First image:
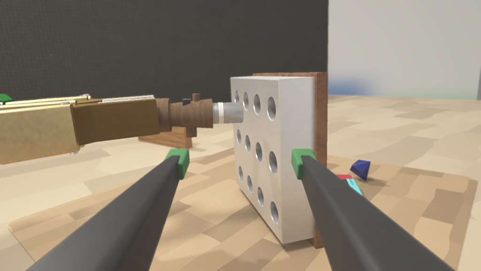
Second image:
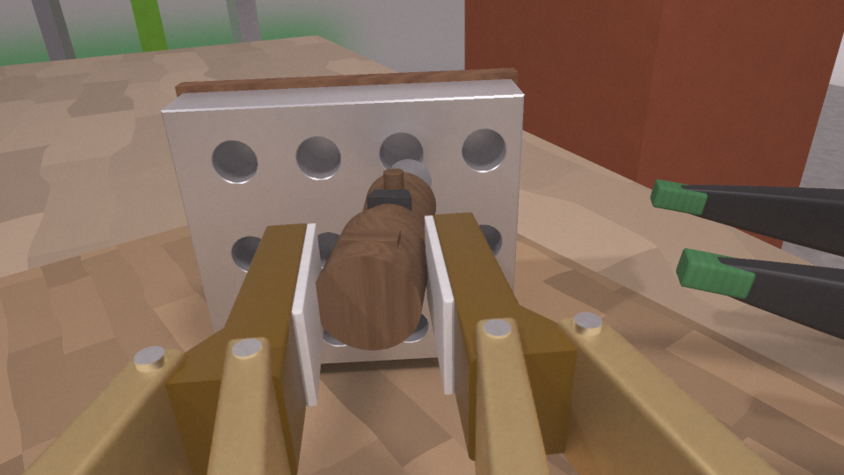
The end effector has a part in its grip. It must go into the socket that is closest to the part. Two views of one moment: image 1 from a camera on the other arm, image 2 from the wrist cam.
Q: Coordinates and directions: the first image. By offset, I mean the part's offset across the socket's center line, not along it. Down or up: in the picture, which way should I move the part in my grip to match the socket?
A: up
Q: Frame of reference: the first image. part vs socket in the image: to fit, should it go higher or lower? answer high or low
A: high
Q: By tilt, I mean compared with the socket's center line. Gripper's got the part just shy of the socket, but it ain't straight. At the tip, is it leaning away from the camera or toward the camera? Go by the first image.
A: Toward
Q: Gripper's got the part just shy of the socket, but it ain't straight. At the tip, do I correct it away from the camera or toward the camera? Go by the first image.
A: Away
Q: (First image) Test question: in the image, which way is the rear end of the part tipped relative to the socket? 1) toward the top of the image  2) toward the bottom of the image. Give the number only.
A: 1
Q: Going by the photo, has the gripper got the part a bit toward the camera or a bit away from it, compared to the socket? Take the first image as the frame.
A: A bit toward the camera, 1.6 mm.
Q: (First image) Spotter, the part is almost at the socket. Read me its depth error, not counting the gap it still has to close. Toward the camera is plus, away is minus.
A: +1.6 mm
